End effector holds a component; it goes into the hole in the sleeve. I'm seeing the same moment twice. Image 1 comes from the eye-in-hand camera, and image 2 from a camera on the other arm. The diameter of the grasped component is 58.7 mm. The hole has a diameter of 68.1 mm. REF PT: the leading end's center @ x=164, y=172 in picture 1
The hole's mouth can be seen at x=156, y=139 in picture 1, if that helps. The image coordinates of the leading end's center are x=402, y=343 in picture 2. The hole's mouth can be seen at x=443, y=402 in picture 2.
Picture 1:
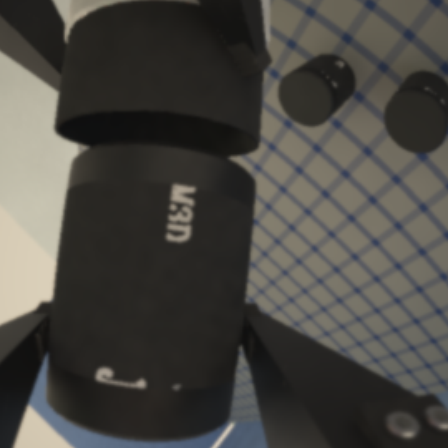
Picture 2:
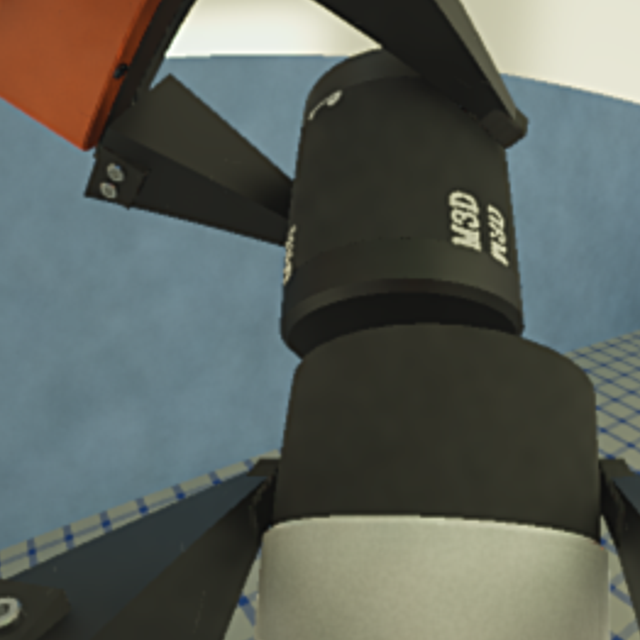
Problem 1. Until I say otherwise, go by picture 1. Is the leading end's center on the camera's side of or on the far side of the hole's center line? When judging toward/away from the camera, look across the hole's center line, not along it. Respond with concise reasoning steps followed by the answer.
Picture 1: leading end at x=164, y=172, hole at x=156, y=139
Picture 2: leading end at x=402, y=343, hole at x=443, y=402
Let g be the gap along the axis, d the offset away from picture 1's camera, and s the offset to the right in picture 1
s ≈ 3.5 mm
In picture 1 it looks 10.3 mm out along the axis: 0.98 g + 0.22 d = 10.3
In picture 2 it looks -10.5 mm across the axis (right is positive): 0.79 d - 0.62 s = -10.5
Solving: g = 12.9 mm, d = -10.5 mm
Final answer: camera's side

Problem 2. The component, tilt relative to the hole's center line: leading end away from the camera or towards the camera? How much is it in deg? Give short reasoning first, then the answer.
If it were straight, the component would be seen about 82° from end-on
It's seen about 73° from end-on
Its back end leans 82 - 73 = 9° towards the camera, so its leading end points away from the camera
Final answer: away, 9 degrees

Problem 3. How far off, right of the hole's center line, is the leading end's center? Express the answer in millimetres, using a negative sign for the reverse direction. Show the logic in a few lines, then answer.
Leading end at x=164, y=172, hole at x=156, y=139
Gap along the axis ≈ 12.9 mm
Pushed straight in, it lands at x=167, y=133
Its miss has a component of 10.4 px right
Scale that way ≈ 3.0 px/mm
Offset = 10.4 / 3.0 = 3.5 mm
Final answer: 3.5

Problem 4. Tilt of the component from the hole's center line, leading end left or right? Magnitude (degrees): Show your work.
Leading end at x=164, y=172
50 mm back along its center line: x=145, y=330
If it were straight, that would be at x=151, y=326
The difference has a component of 6.1 px left
At about 3.13 px/mm, that's 6.1 / 3.13 = 1.9 mm
Its back end leans asin(1.9 / 50) = 2° that way, so its leading end points right
Final answer: right, 2 degrees
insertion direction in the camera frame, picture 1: [0.08, -0.99, -0.14]
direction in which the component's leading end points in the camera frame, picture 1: [0.11, -0.99, 0.02]
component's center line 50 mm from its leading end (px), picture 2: x=401, y=178
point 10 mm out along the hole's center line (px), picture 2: x=445, y=364
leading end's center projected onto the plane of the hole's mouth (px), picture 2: x=397, y=393
